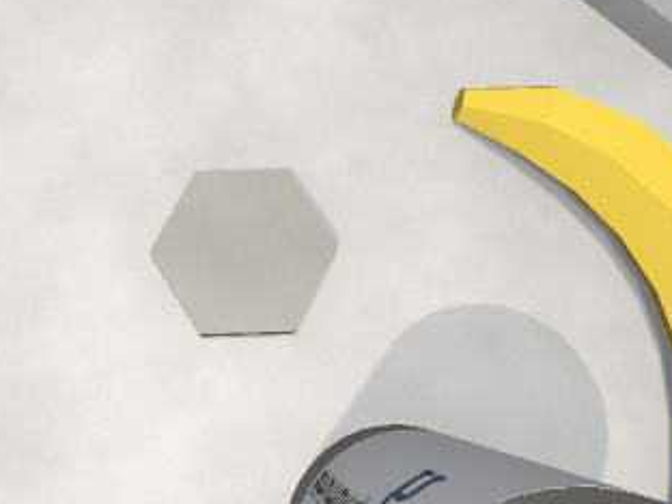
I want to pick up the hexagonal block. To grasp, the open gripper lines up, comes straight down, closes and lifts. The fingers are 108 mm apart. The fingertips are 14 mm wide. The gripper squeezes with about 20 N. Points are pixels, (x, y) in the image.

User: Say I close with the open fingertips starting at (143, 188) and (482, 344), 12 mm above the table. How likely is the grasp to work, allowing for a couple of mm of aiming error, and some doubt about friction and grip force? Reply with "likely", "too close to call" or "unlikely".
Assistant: likely
